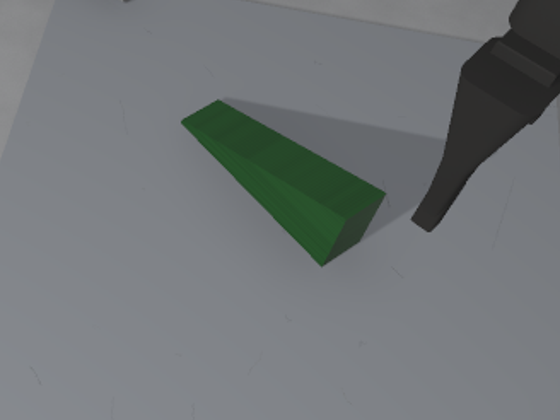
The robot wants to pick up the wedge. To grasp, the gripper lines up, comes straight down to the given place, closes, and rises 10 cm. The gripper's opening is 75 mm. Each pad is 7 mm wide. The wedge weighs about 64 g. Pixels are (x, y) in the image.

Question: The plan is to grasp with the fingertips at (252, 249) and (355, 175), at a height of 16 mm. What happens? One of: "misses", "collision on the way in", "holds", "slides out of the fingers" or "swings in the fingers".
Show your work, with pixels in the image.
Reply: Way in: clear.
The fingers overlap it by 21 mm from their tips.
Width at the pads: 27 mm
Once gripped, the pads press on it about 5° from head-on.
Weight: about 64 g
Center of mass: (293, 184), 16 mm horizontally from the middle of where it's gripped
The pads can hold that.
Answer: holds
